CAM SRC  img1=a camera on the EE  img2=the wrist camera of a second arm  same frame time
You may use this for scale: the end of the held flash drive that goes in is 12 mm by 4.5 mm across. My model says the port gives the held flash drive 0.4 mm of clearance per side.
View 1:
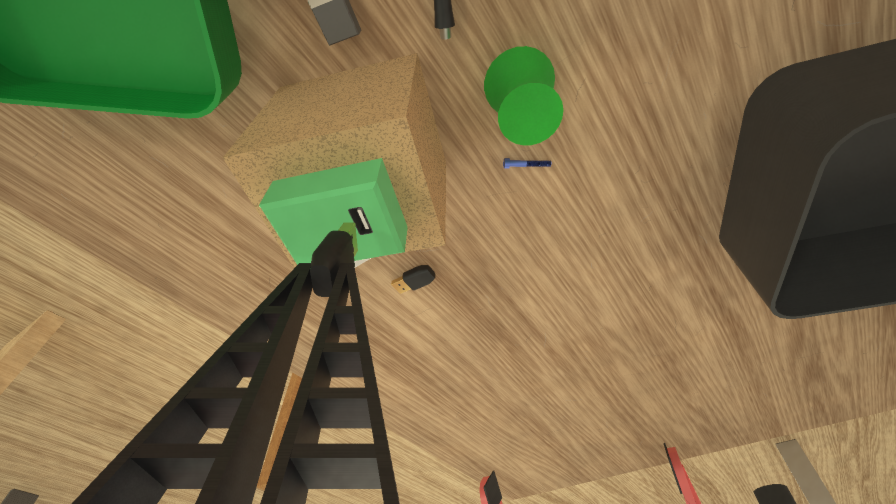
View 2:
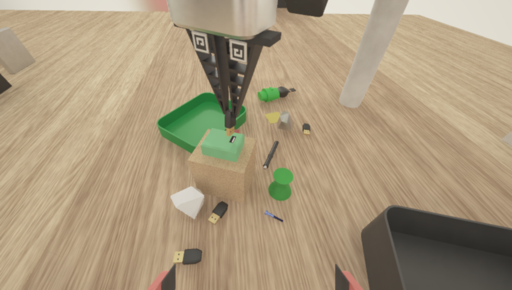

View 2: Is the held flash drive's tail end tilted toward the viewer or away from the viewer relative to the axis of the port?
Away
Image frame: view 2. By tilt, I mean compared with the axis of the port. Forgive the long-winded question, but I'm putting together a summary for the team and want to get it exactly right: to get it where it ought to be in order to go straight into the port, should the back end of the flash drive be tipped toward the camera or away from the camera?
Toward
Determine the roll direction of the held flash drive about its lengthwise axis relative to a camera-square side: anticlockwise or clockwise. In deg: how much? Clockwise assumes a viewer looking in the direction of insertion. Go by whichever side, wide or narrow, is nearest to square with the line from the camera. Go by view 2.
Hard to tell from this view: somewhere between 60° clockwise and 23° clockwise. I'd look again from closer, or from another side.
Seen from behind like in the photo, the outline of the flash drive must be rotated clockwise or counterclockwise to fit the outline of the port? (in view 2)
counterclockwise
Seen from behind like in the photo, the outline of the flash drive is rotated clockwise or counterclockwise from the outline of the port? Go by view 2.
clockwise
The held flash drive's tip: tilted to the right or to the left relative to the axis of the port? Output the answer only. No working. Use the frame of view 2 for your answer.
Left
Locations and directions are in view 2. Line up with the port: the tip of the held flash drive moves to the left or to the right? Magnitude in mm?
2.6 mm right
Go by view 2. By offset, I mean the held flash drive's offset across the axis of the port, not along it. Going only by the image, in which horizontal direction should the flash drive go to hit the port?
Rightward
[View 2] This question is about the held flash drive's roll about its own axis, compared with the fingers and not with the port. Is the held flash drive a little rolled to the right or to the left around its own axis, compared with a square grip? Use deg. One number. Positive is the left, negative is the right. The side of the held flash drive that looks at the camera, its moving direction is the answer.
1
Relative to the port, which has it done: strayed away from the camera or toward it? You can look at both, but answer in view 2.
away
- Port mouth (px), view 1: [360, 221]
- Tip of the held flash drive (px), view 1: [350, 236]
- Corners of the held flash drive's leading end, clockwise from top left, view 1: [343, 222], [355, 222], [358, 250], [346, 250]
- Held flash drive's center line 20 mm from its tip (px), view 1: [334, 261]
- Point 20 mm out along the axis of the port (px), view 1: [352, 254]
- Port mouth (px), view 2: [232, 139]
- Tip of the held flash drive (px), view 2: [230, 134]
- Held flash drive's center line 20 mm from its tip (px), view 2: [230, 120]
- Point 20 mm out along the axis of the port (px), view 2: [231, 127]
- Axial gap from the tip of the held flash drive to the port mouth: 8.6 mm
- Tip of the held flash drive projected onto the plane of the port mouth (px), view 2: [230, 139]
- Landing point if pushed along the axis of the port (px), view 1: [354, 223]
